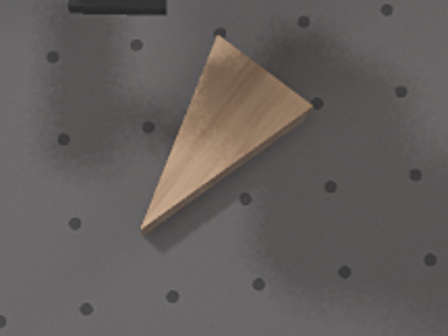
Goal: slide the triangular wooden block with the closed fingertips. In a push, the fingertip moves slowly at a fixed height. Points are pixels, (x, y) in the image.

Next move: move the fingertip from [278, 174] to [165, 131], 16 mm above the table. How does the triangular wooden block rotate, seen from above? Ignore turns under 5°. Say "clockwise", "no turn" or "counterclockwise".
clockwise
